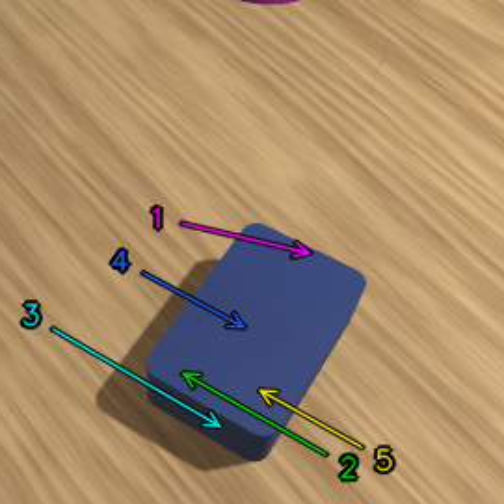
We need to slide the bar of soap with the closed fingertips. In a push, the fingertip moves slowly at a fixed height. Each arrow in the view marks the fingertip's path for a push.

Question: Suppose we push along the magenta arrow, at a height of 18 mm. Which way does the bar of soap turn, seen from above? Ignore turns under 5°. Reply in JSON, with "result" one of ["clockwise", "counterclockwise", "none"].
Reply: {"result": "clockwise"}

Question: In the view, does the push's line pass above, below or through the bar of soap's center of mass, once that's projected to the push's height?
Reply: Above it

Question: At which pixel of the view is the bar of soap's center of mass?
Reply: (255, 337)

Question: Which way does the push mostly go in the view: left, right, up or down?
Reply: right
